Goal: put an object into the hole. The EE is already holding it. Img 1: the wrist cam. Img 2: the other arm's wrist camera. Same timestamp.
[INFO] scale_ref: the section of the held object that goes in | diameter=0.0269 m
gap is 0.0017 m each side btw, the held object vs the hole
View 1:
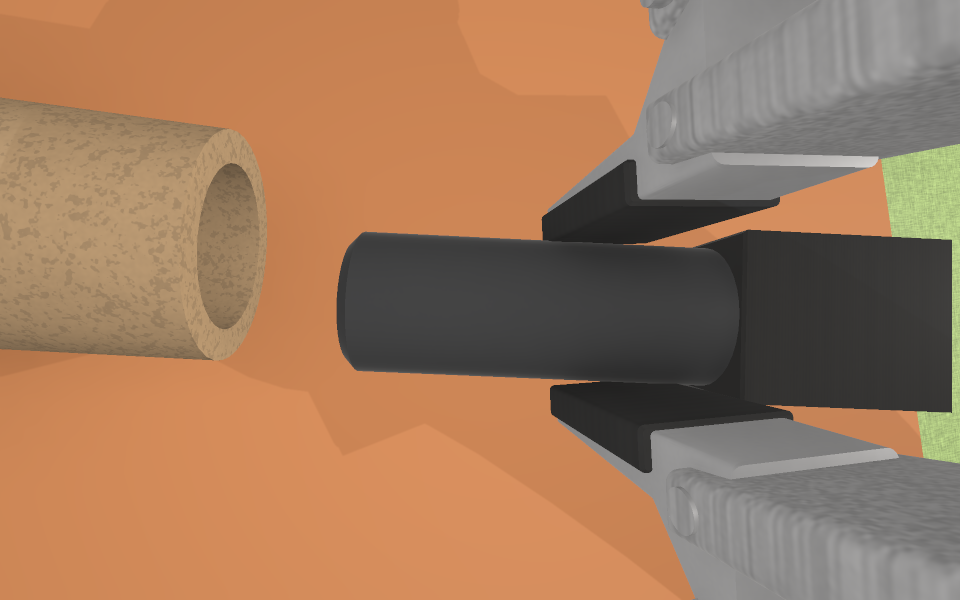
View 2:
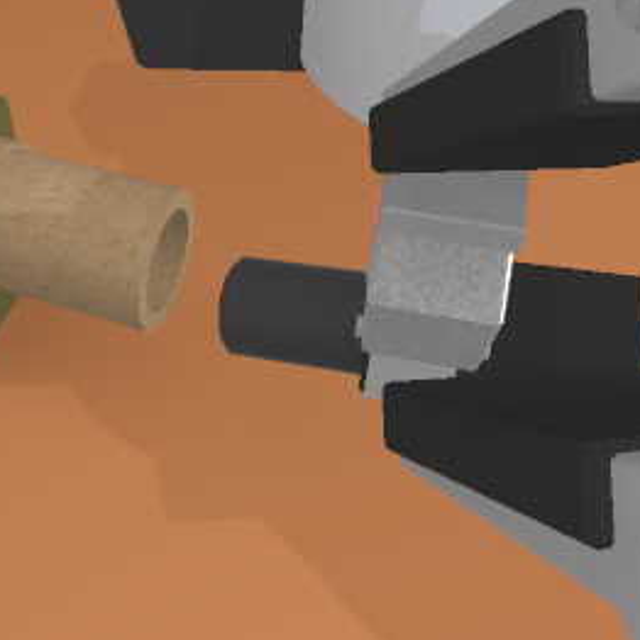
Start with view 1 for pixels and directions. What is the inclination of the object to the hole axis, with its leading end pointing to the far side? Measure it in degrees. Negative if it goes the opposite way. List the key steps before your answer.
Leading end at (353, 300)
50 mm back along its center line: (608, 312)
If it were straight, that would be at (594, 319)
The difference has a component of 16.6 px to the near side
At about 2.15 px/mm, that's 16.6 / 2.15 = 7.7 mm
Its rear end leans asin(7.7 / 50) = 9° that way, so its leading end points to the far side
=> +9
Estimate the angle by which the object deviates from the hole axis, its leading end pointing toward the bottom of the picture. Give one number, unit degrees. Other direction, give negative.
+2
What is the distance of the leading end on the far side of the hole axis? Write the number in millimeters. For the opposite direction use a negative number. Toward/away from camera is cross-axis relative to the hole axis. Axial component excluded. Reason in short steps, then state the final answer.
View 1: leading end at (353, 300), hole at (233, 247)
View 2: leading end at (233, 304), hole at (168, 261)
Let g be the gap along the axis, d the offset away from view 1's camera, and s the offset downward in view 1
s ≈ 8.1 mm
In view 1 it looks 21.1 mm out along the axis: 0.95 g + 0.32 d - 0.01 s = 21.1
In view 2 it looks 6.9 mm across the axis (down is positive): 0.57 d + 0.82 s = 6.9
Solving: g = 22.1 mm, d = 0.5 mm
=> +0.5
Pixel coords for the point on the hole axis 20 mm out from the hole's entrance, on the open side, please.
(345, 258)
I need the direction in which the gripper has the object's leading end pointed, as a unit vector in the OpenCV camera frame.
[-1.00, -0.05, -0.02]
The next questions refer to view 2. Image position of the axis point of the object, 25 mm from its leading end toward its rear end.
(322, 317)
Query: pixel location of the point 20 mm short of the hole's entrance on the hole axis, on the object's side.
(235, 278)
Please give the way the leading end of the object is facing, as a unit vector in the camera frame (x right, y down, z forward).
[-0.94, -0.12, 0.33]
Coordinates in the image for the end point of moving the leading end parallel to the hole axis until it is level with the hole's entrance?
(157, 283)
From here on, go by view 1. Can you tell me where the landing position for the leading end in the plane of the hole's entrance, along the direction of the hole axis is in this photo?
(230, 291)
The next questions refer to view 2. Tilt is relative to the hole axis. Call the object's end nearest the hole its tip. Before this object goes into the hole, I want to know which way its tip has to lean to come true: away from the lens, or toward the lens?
Toward the lens
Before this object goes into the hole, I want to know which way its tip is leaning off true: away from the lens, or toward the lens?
Away from the lens
